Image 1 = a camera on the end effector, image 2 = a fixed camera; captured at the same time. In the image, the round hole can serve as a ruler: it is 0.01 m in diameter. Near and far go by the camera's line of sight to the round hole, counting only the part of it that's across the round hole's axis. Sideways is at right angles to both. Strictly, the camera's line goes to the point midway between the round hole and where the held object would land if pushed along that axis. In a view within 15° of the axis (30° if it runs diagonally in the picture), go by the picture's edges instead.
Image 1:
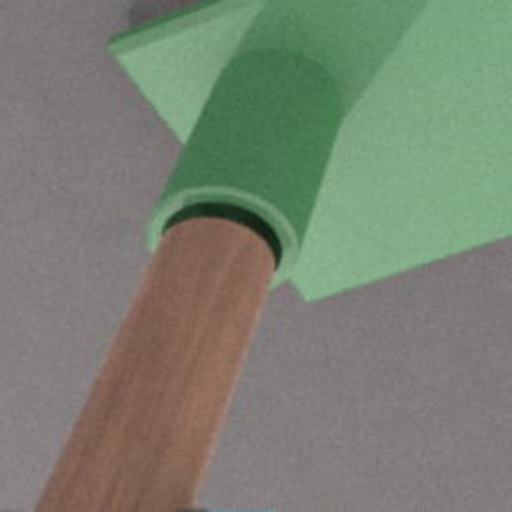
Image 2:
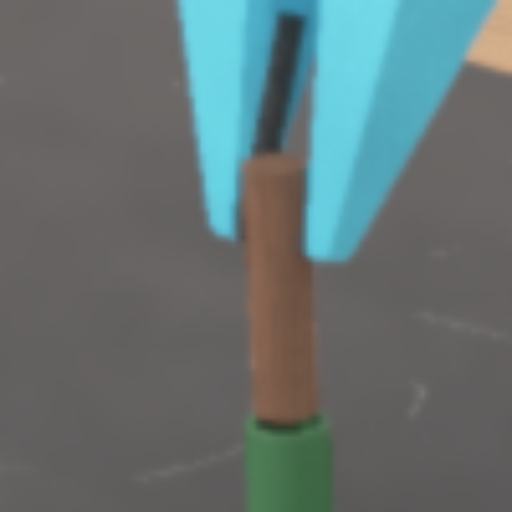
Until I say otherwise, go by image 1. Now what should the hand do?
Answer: It's lined up and straight, so push it straight in.
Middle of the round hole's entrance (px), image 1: (221, 246)
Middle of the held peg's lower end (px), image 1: (216, 260)
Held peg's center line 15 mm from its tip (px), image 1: (155, 410)
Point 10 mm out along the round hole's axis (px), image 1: (185, 339)
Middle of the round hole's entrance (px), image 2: (287, 420)
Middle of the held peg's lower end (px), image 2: (287, 410)
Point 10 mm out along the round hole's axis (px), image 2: (284, 355)
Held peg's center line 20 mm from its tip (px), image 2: (280, 279)
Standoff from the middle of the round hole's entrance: 1.7 mm
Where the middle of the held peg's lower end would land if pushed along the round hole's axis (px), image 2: (287, 420)
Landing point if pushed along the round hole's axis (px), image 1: (221, 246)

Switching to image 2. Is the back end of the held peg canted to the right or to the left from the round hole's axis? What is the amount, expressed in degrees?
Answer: 0.4° left
